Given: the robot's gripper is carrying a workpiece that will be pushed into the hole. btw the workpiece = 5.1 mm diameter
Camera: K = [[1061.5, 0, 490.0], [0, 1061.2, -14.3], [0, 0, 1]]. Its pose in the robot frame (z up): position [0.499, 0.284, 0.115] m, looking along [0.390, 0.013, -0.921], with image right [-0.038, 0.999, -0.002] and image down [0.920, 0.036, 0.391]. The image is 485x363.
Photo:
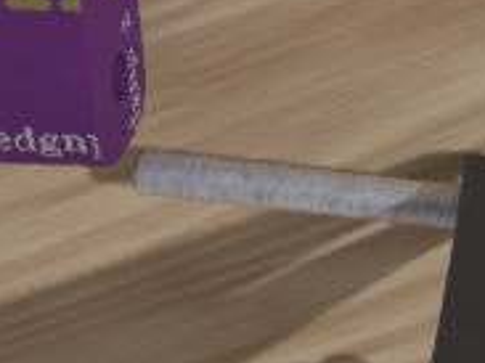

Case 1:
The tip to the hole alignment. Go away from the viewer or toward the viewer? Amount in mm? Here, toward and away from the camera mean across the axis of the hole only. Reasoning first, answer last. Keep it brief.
Tip at [136, 171], hole at [120, 76]
Gap along the axis ≈ 0.3 mm
Pushed straight in, it lands at [134, 171]
Its miss has a component of 20.9 px away from the viewer
Scale that way ≈ 2.8 px/mm
Offset = 20.9 / 2.8 = 7.5 mm
Answer: 7.5 mm toward
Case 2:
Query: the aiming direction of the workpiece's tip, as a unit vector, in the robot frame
[-0.09, -1.00, 0.00]
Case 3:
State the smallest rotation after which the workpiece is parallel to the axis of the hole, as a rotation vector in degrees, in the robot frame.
[0, 0, 5]
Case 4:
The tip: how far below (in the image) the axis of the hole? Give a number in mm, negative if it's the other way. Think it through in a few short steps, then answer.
Tip at [136, 171], hole at [120, 76]
Gap along the axis ≈ 0.3 mm
Pushed straight in, it lands at [134, 171]
Its miss has a component of 93.7 px toward the bottom of the picture
Scale that way ≈ 8.83 px/mm
Offset = 93.7 / 8.83 = 10.6 mm
Answer: +10.6
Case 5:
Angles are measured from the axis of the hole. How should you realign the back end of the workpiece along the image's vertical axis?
Tilt it up
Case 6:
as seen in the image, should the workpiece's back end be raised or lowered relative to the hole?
it should be raised.
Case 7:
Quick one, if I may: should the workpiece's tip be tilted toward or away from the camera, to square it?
Away
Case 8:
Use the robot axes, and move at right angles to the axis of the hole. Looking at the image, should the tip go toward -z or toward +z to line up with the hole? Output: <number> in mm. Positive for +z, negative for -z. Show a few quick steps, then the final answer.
Move toward the bottom of the picture ≈ -10.6 mm, along [0.86, 0.00, 0.52]
Move away from the viewer ≈ -7.5 mm, along [0.52, 0.00, -0.86]
z: -10.6 × 0.52 + -7.5 × -0.86 = 0.9 mm
Answer: +0.9
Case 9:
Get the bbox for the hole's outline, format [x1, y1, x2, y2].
[111, 51, 128, 102]
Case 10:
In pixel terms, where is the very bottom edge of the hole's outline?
[118, 102]
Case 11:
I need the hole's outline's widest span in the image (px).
51
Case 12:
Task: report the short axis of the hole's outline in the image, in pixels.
17
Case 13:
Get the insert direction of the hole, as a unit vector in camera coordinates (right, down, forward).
[-1.00, -0.04, -0.01]
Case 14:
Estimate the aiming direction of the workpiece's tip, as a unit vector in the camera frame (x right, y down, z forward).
[-0.99, -0.12, -0.04]
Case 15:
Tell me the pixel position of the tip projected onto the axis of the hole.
[123, 77]
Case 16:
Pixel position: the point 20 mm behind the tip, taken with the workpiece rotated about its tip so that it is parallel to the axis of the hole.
[307, 176]
